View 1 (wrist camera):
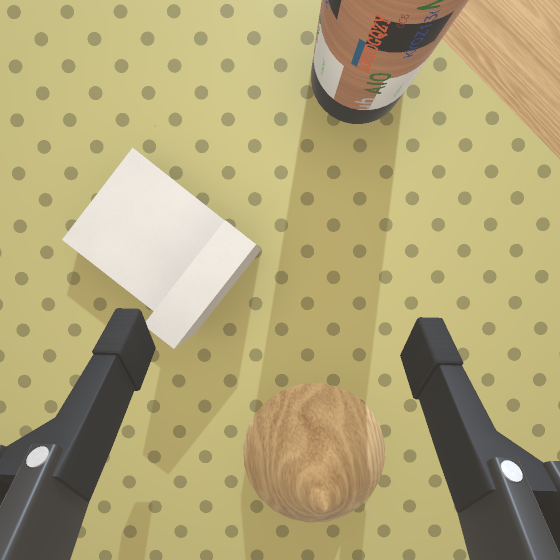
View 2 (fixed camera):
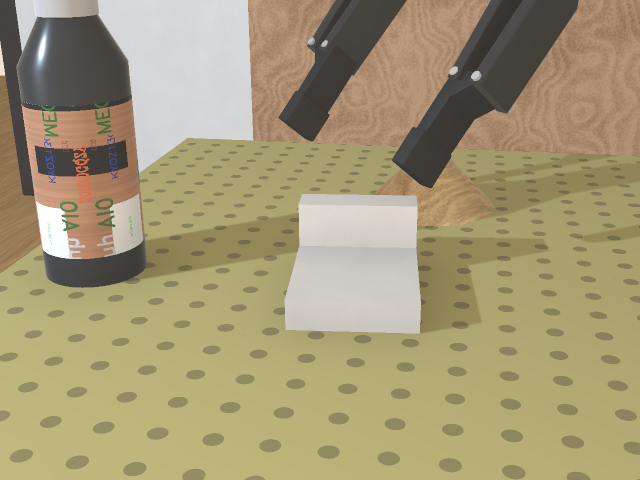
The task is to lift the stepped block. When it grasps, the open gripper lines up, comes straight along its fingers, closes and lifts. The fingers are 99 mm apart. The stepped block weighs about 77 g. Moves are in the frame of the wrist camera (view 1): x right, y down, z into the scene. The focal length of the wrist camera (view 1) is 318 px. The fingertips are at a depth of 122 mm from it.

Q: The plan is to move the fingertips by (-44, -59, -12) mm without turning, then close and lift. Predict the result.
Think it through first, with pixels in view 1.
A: Open fingertips: (9, 164) and (294, 173)
Their height above the table: 61 mm
Way in: clear.
Between the pads: nothing. They close 28 mm to the side of it.
Answer: The fingers miss it, and close on air.
